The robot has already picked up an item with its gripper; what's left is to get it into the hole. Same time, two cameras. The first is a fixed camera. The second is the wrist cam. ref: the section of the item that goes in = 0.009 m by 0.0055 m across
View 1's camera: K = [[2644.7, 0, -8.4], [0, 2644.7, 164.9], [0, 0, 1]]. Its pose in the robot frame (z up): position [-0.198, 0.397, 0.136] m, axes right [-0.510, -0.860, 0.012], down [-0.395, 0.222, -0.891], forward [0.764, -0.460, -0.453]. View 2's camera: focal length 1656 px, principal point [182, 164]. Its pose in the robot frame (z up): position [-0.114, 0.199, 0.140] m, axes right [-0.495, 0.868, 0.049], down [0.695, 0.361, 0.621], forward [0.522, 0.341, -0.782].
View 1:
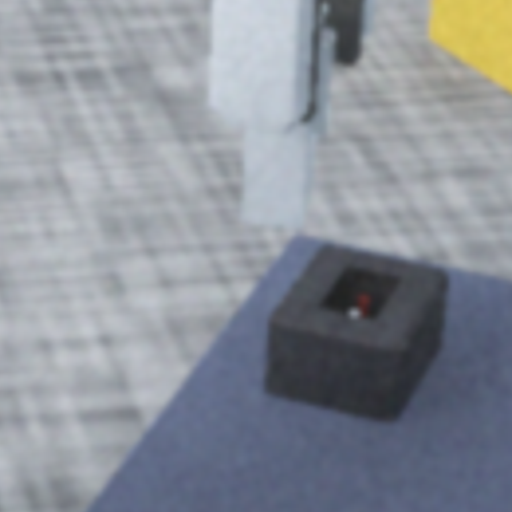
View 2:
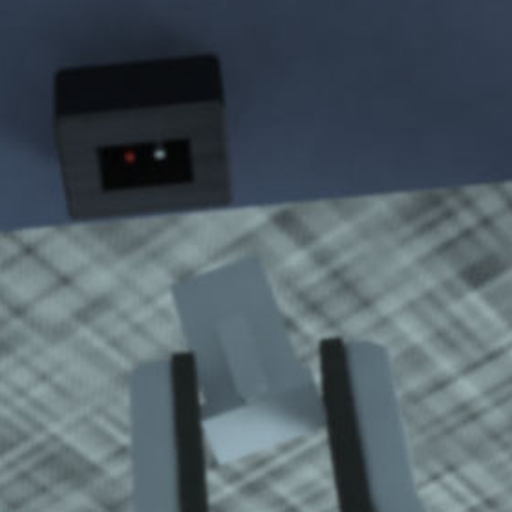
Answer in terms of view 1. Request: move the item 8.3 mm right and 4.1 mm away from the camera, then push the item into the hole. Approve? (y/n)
No. Tilt the item's tail end 9° away from the camera, pivoting on its leading end. Turn it 12° clockwise, as seen from its tail end. Then make that move, and push it straight in.

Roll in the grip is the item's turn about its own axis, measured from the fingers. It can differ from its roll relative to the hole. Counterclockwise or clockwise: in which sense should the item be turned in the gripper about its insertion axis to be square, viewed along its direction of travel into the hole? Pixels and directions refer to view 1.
Clockwise

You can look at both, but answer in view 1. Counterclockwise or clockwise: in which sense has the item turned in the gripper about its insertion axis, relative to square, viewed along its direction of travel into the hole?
Counterclockwise
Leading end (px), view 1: [278, 200]
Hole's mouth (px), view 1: [360, 292]
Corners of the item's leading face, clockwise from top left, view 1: [256, 169], [314, 175], [302, 232], [242, 225]
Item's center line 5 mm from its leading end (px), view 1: [280, 156]
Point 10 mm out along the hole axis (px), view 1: [368, 200]
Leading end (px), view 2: [220, 287]
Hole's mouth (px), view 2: [145, 165]
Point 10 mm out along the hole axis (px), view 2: [148, 230]
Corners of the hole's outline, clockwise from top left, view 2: [95, 146], [189, 137], [194, 182], [102, 192]
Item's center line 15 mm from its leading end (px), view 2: [256, 394]
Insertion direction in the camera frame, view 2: [-0.05, -0.62, 0.78]
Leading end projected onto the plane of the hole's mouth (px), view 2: [213, 211]
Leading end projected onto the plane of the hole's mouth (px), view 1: [271, 306]
